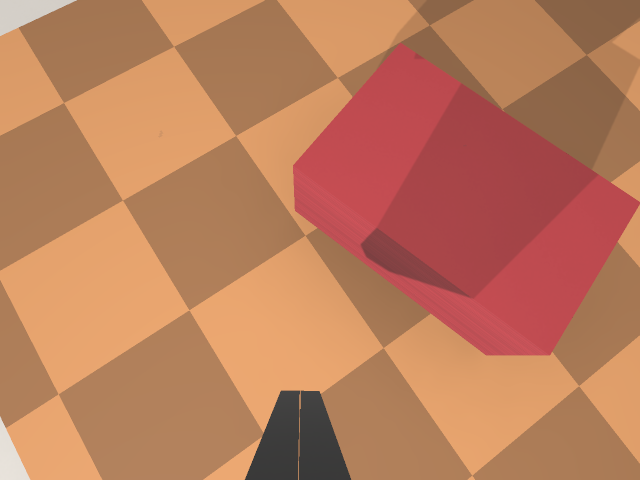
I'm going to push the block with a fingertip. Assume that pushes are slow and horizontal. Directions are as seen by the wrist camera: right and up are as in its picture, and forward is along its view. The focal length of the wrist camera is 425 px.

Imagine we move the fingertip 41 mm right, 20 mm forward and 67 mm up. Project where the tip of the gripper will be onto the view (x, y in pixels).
(441, 148)

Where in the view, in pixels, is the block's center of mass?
(445, 207)

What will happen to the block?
It slides, and turns clockwise by about 30° (seen from above).

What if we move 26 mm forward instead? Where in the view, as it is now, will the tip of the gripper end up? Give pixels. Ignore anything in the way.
(303, 370)

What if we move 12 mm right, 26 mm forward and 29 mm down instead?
(341, 465)
